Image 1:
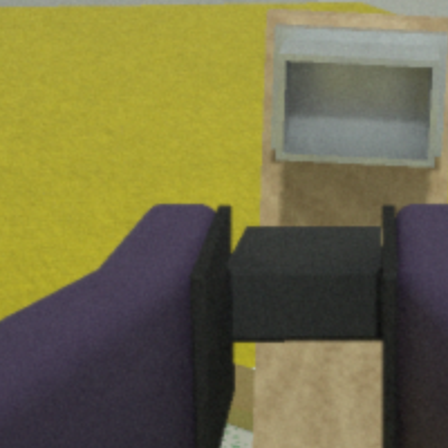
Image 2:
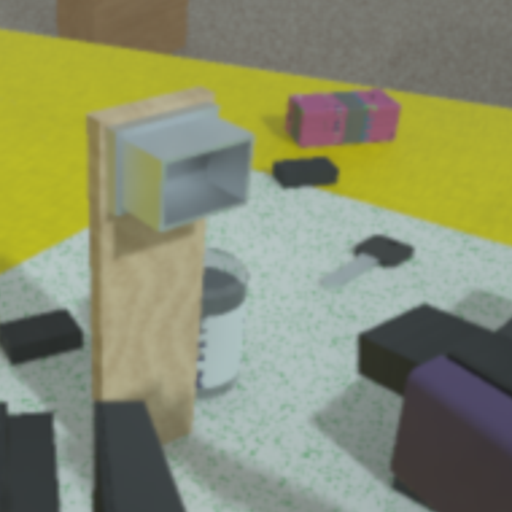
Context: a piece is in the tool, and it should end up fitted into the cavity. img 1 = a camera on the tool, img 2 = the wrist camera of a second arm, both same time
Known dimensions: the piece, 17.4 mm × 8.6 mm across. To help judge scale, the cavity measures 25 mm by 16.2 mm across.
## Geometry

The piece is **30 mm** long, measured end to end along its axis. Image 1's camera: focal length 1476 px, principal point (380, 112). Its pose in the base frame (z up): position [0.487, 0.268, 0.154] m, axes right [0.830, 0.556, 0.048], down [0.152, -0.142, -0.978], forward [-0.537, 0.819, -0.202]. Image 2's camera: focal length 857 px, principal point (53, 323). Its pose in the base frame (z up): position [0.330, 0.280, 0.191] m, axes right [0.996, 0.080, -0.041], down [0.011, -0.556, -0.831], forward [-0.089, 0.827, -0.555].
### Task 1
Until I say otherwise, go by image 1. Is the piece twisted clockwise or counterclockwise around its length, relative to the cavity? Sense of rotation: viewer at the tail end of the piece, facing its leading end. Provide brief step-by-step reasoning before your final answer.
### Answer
Across its leading end, its midline runs from (253, 258) to (374, 257)
Matched to the cavity, that would run from (253, 255) to (374, 260)
So it's rolled about 3° counterclockwise
Answer: counterclockwise
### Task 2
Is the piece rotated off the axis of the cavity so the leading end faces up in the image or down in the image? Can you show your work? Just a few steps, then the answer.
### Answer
Leading end at (313, 257)
20 mm back along its center line: (307, 288)
If it were straight, that would be at (306, 308)
The difference has a component of 20.2 px up in the image
At about 8.12 px/mm, that's 20.2 / 8.12 = 2.5 mm
Its tail end leans asin(2.5 / 20) = 7° that way, so its leading end points down in the image
Answer: down
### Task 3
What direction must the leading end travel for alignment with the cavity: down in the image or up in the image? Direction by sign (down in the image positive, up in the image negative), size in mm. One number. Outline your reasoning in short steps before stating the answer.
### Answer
Leading end at (313, 257), cavity at (357, 110)
Gap along the axis ≈ 62.0 mm
Pushed straight in, it lands at (329, 150)
Its miss has a component of 39.1 px down in the image
Scale that way ≈ 5.7 px/mm
Offset = 39.1 / 5.7 = 6.9 mm
Answer: -6.9
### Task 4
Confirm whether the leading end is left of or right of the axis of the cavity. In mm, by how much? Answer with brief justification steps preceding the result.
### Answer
Leading end at (313, 257), cavity at (357, 110)
Gap along the axis ≈ 62.0 mm
Pushed straight in, it lands at (329, 150)
Its miss has a component of 27.7 px left
Scale that way ≈ 5.83 px/mm
Offset = 27.7 / 5.83 = 4.8 mm
Answer: 4.8 mm left
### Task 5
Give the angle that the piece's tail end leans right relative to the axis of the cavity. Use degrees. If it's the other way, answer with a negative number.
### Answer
0
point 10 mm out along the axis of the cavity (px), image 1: (356, 123)
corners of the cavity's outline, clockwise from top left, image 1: (286, 60), (432, 67), (427, 160), (282, 153)
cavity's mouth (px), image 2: (207, 183)
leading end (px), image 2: (387, 335)
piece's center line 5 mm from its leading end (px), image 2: (408, 345)
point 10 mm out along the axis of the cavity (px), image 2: (233, 198)
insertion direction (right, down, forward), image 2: [-0.49, -0.47, 0.74]
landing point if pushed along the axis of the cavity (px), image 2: (190, 214)
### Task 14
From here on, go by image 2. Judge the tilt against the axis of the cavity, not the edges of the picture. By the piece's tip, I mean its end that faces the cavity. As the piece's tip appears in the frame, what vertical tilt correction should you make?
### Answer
Tip tilted up
